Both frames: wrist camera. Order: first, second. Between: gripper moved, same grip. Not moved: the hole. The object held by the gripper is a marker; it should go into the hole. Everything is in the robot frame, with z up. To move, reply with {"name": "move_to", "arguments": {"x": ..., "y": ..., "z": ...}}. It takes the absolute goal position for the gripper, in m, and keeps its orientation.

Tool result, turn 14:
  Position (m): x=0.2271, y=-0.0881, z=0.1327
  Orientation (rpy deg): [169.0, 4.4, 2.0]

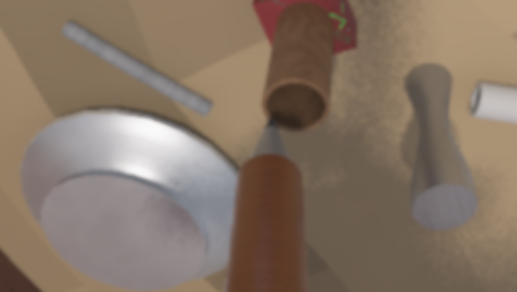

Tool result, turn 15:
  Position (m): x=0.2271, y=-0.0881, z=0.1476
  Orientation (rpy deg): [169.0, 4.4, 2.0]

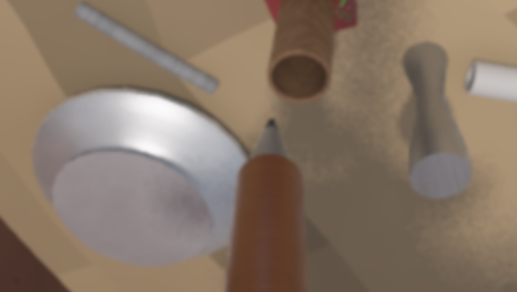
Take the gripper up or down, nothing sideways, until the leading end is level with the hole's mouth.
{"name": "move_to", "arguments": {"x": 0.2271, "y": -0.0881, "z": 0.1282}}
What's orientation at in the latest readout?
[169.0, 4.4, 2.0]
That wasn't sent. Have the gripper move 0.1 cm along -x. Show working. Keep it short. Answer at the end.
Now at x=0.2271, y=-0.0881, z=0.1476
Move by x=-0.0010, y=0.0000, z=0.0000
x: 0.2271 - 0.0010 = 0.2261
y: -0.0881 + 0.0000 = -0.0881
z: 0.1476 + 0.0000 = 0.1476
Final answer: {"name": "move_to", "arguments": {"x": 0.2261, "y": -0.0881, "z": 0.1476}}
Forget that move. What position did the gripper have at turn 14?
x=0.2271, y=-0.0881, z=0.1327
